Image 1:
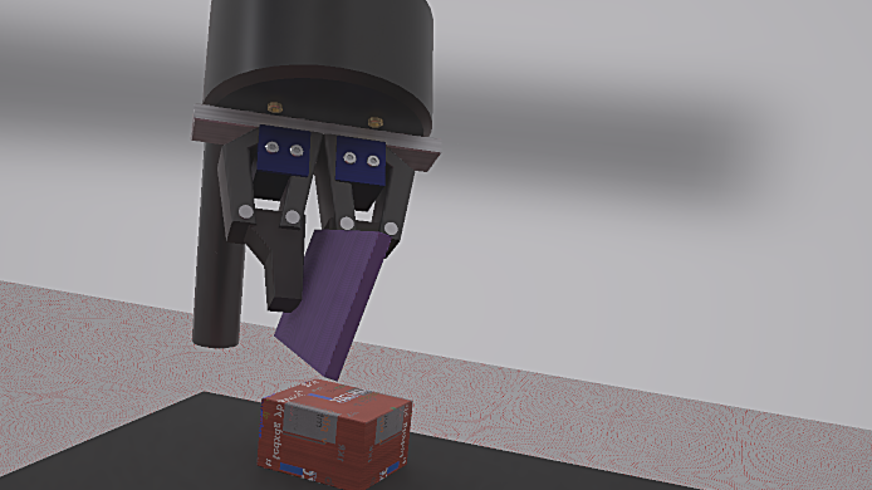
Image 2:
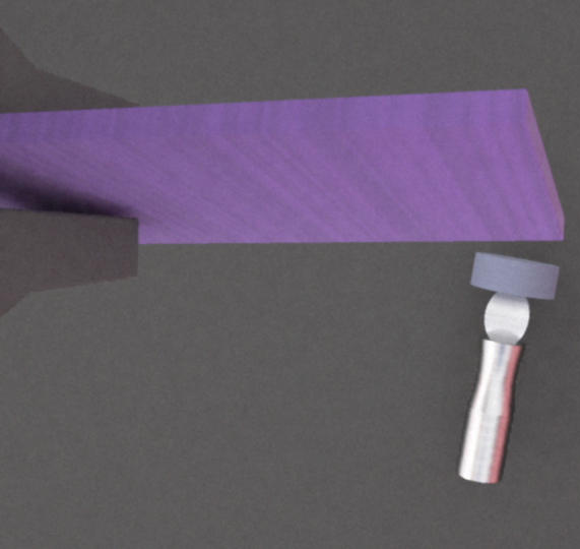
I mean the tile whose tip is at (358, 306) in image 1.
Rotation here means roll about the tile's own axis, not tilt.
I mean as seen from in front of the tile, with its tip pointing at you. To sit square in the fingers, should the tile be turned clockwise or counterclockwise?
counterclockwise
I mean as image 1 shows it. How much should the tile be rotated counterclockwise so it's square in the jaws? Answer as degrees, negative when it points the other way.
15
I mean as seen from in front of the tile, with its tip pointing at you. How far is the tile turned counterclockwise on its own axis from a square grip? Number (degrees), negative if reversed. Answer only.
-15
